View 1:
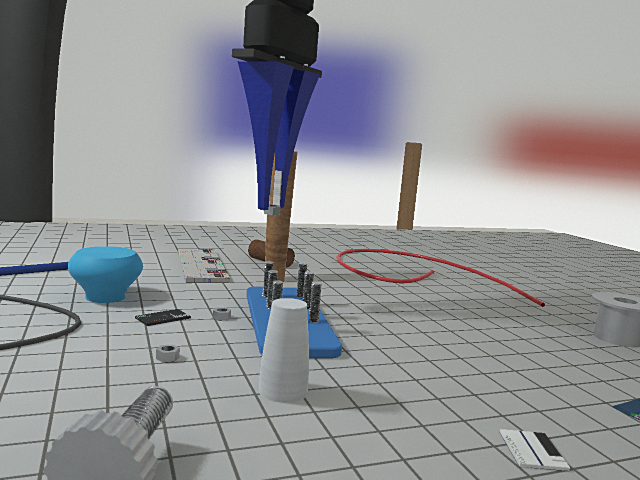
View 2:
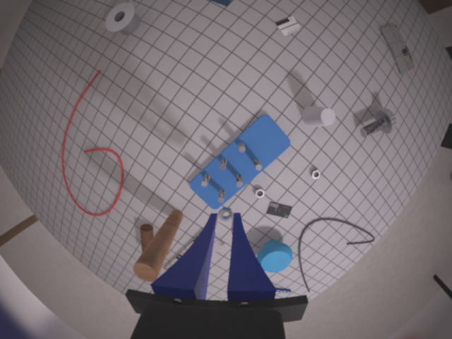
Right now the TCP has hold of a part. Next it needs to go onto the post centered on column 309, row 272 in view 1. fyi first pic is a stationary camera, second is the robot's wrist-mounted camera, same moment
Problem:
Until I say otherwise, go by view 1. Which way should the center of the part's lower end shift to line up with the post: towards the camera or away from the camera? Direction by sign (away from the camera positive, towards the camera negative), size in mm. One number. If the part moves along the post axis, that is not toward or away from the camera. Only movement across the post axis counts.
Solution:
-17

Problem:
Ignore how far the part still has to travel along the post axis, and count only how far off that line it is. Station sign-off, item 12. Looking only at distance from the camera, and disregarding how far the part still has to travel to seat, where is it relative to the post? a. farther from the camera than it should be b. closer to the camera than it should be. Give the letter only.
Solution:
a

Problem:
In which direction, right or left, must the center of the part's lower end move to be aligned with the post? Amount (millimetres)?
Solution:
35 mm right

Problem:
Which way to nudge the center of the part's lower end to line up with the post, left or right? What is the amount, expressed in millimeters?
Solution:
35 mm right

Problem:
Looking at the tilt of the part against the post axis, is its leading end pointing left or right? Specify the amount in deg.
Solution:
0 deg
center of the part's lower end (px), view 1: (271, 213)
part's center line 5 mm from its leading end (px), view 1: (272, 207)
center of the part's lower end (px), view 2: (225, 212)
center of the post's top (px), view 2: (222, 167)
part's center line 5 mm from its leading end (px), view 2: (225, 214)
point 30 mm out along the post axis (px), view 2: (220, 174)
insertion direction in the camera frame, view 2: [0.05, -0.26, 0.96]
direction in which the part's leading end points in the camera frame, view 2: [0.00, -0.23, 0.97]
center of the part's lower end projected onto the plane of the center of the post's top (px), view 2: (227, 196)
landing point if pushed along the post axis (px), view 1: (268, 264)

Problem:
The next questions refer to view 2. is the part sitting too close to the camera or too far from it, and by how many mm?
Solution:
too far from the camera, 37 mm

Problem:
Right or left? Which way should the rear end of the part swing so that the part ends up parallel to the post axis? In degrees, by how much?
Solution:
3 deg left
